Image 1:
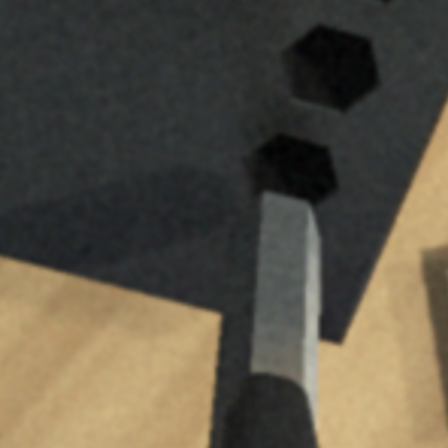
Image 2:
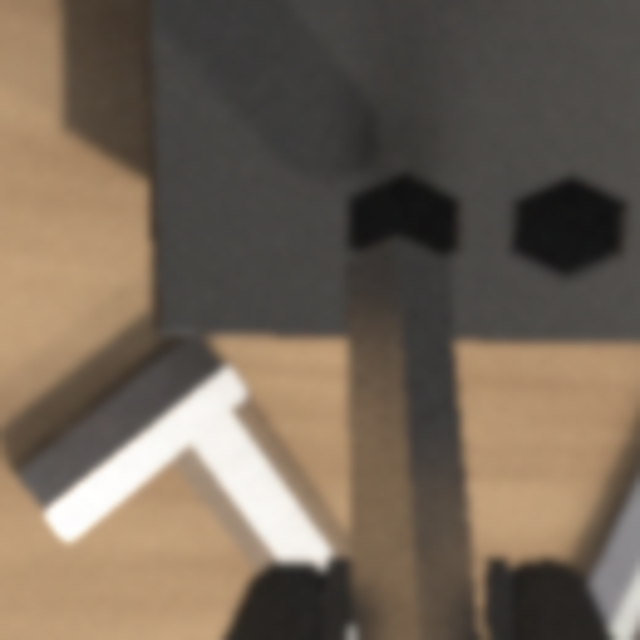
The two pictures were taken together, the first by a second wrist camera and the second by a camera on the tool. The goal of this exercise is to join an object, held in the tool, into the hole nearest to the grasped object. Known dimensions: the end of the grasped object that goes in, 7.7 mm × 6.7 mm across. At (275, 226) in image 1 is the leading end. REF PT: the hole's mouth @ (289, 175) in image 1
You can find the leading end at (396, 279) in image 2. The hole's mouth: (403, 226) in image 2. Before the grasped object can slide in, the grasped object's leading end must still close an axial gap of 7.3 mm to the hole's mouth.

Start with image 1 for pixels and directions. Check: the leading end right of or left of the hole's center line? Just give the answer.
Left

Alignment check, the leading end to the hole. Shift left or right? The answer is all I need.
Right

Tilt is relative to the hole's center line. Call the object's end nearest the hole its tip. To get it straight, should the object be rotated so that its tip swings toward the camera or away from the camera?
Toward the camera

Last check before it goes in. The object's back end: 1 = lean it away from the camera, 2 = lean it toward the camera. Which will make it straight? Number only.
1

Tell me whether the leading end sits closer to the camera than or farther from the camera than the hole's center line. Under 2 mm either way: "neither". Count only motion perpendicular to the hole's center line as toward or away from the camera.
neither

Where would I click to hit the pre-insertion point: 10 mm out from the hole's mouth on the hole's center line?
(284, 243)

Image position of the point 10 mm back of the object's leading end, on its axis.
(271, 297)

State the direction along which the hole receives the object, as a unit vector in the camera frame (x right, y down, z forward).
[-0.01, -0.57, 0.82]

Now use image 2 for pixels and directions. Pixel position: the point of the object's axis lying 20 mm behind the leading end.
(407, 481)

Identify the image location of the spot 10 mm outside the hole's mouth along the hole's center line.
(403, 314)

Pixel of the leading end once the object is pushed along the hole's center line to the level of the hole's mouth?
(397, 216)

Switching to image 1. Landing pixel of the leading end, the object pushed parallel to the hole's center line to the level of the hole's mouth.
(278, 177)
